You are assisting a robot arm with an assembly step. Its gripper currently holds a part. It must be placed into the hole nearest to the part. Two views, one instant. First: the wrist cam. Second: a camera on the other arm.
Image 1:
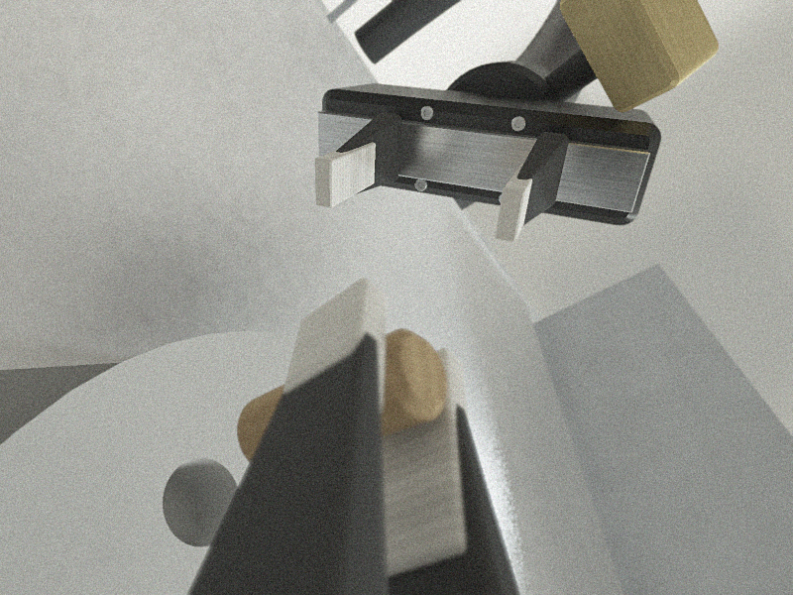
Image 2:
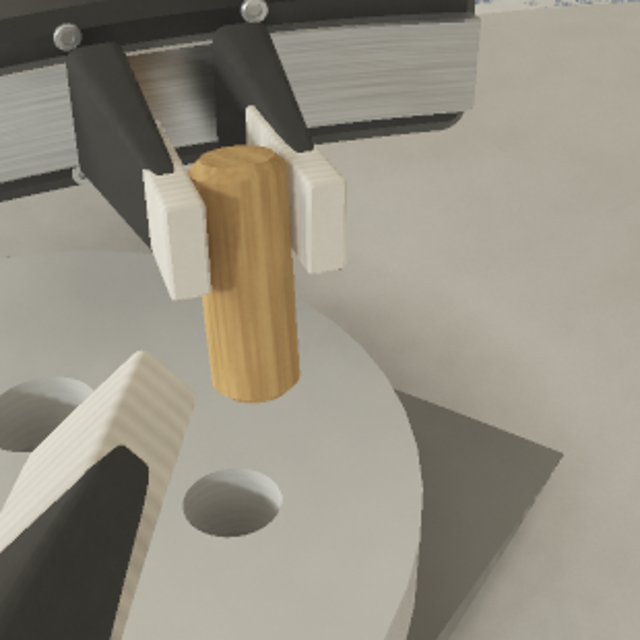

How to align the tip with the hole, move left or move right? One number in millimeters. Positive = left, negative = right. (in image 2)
5.7

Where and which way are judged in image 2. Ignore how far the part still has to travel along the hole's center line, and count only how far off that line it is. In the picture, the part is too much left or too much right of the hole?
Too much right

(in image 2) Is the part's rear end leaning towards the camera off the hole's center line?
no

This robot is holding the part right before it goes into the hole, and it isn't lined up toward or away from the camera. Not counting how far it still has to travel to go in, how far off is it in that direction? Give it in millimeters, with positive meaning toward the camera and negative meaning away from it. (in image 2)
+1.7 mm

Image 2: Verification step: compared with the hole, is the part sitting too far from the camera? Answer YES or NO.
NO

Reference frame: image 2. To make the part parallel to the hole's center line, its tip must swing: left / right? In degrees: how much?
left, 1°

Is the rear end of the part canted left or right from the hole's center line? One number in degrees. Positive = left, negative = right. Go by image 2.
1
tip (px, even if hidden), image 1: (264, 435)
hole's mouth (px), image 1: (203, 500)
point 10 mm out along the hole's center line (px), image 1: (233, 486)
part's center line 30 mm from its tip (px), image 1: (390, 383)
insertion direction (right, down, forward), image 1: [-0.76, 0.47, 0.46]
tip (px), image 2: (257, 385)
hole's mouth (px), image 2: (232, 501)
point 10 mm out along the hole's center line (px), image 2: (227, 457)
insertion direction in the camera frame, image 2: [-0.03, 0.69, 0.72]
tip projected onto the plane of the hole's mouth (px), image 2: (265, 505)
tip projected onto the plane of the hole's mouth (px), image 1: (186, 476)
